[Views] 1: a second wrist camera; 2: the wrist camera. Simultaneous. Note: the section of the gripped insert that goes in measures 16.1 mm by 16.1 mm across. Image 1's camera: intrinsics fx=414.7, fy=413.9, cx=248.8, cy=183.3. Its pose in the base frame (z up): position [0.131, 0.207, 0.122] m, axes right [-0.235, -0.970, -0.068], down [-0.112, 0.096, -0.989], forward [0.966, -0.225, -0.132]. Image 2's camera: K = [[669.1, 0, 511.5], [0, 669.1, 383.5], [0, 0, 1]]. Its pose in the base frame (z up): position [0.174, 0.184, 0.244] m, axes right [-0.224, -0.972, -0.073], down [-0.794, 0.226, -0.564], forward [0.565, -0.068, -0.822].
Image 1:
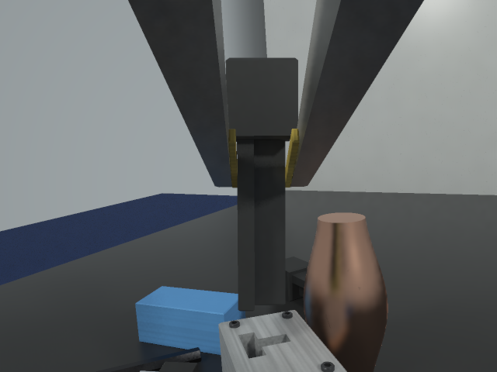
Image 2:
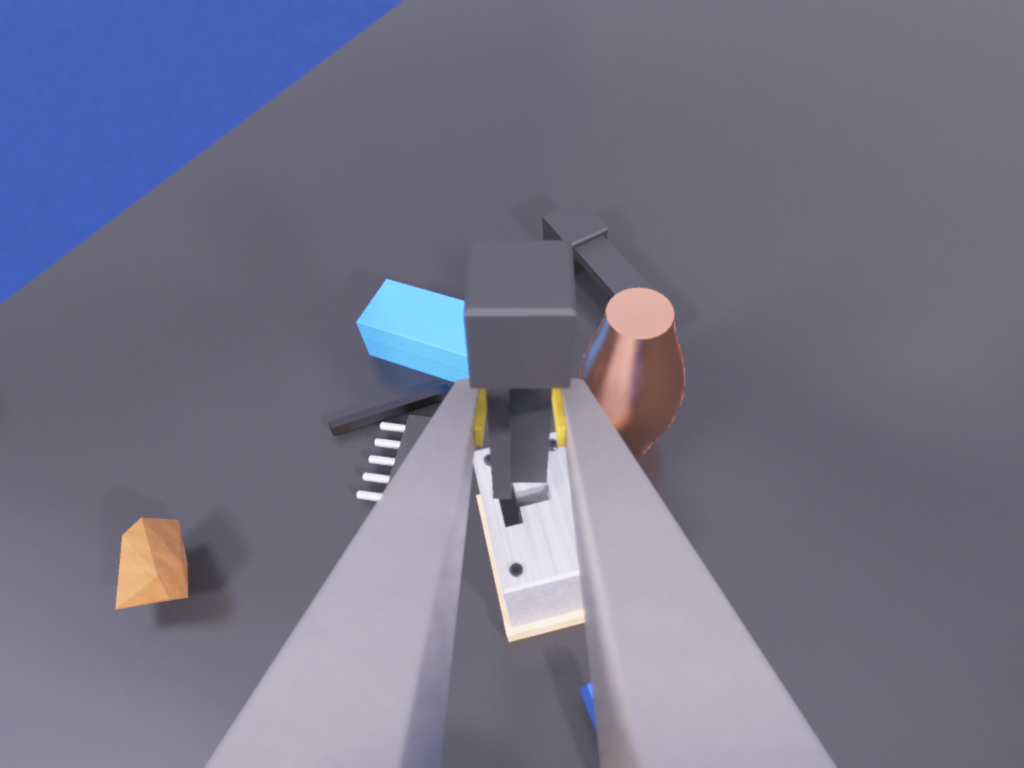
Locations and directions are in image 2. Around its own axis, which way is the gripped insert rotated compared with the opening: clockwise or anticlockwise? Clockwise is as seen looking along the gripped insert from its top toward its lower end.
clockwise

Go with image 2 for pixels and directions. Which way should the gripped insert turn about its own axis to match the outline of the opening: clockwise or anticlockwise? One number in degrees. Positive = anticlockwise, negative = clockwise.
13

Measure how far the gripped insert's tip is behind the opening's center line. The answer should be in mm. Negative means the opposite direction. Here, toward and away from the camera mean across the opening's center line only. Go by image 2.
0.5

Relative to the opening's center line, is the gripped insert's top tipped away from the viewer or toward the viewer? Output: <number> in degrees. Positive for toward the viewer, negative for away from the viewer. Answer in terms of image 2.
-3

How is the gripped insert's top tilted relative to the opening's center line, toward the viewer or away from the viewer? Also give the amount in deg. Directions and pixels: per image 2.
away, 3°

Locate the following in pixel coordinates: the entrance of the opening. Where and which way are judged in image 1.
[266, 341]

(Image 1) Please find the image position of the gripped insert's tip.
[261, 303]

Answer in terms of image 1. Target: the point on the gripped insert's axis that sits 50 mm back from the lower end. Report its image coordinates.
[261, 160]

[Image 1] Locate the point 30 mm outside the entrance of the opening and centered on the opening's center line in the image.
[260, 260]

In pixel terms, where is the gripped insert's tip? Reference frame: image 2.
[520, 476]

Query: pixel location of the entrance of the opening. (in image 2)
[524, 497]

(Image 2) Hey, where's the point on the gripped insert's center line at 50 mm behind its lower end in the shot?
[520, 371]

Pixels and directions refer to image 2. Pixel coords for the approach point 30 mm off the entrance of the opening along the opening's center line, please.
[518, 452]

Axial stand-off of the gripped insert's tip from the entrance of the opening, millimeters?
14.2 mm

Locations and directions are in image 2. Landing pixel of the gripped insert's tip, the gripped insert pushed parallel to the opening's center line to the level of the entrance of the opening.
[522, 496]

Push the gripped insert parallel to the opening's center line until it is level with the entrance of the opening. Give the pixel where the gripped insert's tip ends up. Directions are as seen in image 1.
[264, 341]
